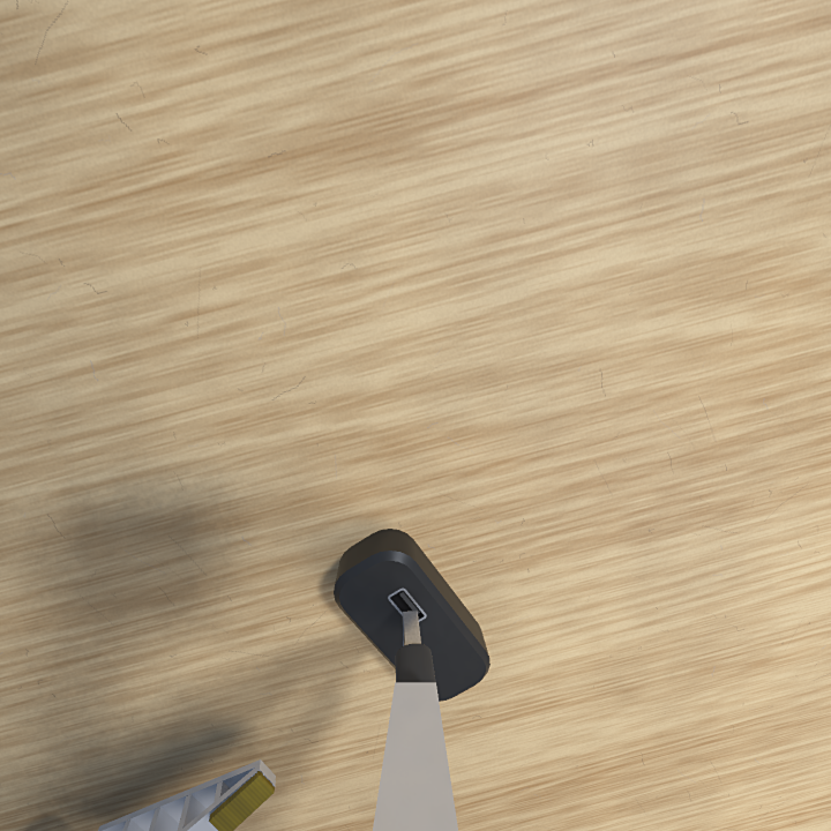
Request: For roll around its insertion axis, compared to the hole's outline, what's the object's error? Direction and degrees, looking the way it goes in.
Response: Clockwise 33°

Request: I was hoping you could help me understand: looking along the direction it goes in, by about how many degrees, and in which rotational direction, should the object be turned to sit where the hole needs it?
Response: 33° counterclockwise

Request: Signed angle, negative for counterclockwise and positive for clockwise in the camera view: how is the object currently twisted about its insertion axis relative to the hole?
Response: 33°

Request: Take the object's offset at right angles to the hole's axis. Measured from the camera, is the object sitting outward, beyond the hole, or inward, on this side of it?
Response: Outward

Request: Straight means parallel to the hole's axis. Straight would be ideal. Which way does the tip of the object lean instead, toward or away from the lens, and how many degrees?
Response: Toward the lens, 3°

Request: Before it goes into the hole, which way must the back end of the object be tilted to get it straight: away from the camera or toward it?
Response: The back end must be tilted 3° toward the camera.
